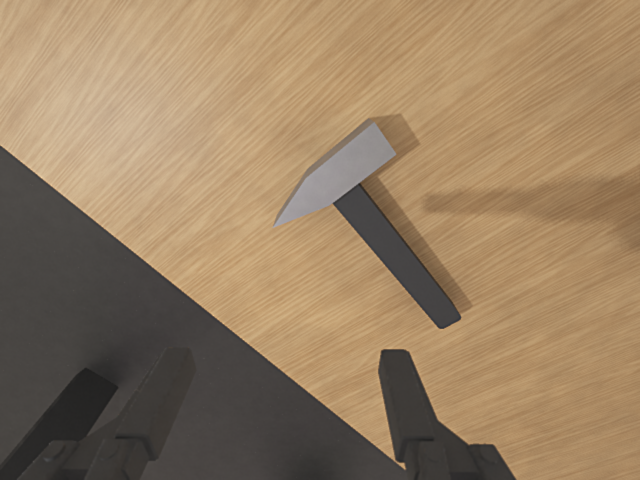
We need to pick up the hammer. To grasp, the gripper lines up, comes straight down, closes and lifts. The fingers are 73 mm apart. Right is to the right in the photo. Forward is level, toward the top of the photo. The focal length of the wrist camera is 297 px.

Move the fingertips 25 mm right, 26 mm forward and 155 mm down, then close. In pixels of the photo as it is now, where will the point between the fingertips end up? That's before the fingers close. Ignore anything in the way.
(334, 181)

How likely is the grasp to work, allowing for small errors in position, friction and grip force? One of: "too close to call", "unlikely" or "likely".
too close to call

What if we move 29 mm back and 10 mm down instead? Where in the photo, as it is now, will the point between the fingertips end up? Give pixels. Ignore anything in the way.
(292, 385)

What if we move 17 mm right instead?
(329, 360)

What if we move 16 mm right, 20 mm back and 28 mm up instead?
(327, 468)

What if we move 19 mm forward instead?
(284, 324)

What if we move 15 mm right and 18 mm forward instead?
(323, 325)

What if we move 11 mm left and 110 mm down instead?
(287, 234)

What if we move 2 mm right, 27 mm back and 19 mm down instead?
(297, 367)
